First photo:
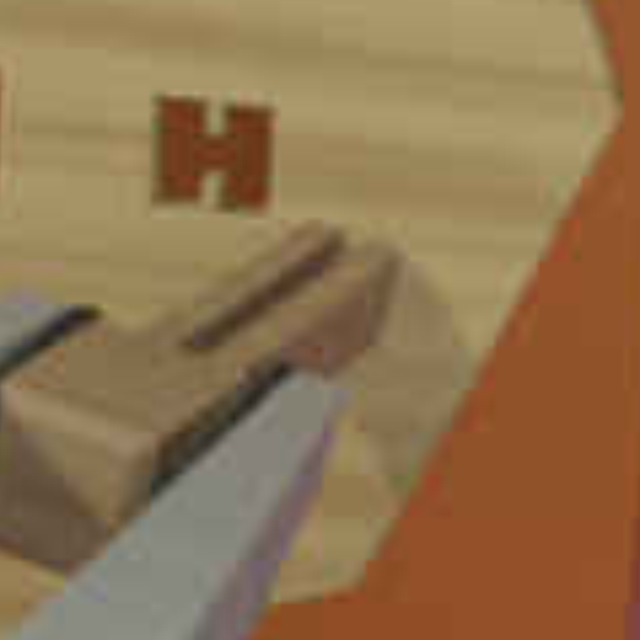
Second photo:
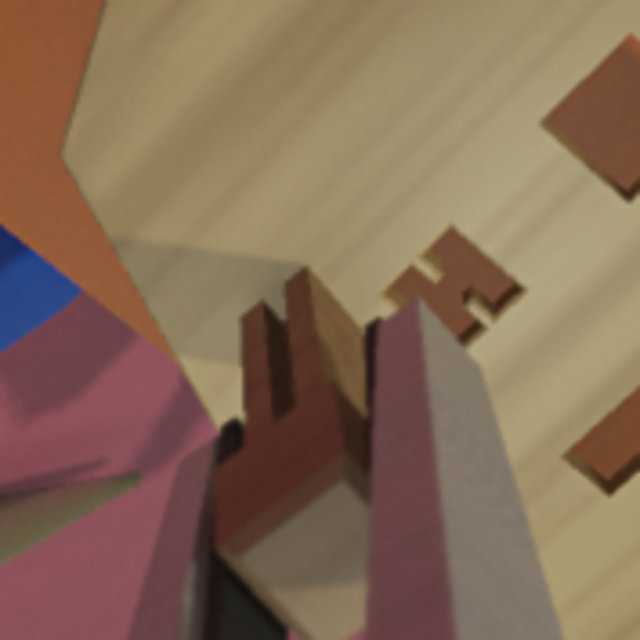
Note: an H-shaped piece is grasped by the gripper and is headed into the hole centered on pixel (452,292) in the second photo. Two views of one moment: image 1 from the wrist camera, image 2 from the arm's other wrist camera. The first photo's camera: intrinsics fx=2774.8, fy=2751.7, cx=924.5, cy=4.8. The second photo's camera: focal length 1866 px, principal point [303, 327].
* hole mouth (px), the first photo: [210, 159]
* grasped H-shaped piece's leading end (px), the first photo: [345, 280]
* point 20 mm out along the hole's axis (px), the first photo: [127, 243]
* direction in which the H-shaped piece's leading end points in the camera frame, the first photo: [0.18, -0.18, 0.97]
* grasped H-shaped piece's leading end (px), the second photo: [300, 322]
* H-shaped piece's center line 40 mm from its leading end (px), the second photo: [328, 539]
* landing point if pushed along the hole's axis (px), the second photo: [301, 318]
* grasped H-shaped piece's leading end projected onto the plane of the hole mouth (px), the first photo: [348, 277]
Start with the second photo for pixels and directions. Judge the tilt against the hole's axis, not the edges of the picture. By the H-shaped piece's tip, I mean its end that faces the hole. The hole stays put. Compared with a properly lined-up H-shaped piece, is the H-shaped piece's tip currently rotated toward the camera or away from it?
The tip is rotated 7° away from the camera.
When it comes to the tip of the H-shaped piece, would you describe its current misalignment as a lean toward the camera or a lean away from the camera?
Away
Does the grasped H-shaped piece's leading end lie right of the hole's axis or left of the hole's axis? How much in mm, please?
left, 12.3 mm
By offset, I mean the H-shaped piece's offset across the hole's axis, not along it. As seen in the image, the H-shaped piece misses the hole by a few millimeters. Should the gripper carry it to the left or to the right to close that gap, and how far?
To the right, 12.3 mm
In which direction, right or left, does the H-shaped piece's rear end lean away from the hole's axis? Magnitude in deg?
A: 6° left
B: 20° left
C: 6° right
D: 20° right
C
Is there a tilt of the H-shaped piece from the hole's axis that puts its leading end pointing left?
yes
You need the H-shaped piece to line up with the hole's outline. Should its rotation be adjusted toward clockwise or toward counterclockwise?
It should be adjusted toward counterclockwise.
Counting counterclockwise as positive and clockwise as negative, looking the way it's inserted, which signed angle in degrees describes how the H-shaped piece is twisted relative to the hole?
-10°
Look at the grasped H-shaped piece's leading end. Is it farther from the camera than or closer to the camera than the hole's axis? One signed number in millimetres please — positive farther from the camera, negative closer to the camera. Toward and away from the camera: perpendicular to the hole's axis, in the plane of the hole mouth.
3.5
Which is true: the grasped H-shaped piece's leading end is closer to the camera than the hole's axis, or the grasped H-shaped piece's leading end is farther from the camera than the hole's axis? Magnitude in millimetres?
farther, 3.5 mm
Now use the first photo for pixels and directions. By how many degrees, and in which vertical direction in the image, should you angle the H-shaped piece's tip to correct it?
2° up
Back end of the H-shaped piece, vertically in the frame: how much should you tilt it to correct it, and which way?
2°, down
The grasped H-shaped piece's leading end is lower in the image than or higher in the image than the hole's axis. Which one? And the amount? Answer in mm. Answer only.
lower, 8.7 mm
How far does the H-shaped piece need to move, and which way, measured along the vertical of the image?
8.7 mm toward the top
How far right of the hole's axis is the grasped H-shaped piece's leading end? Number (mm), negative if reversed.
9.3
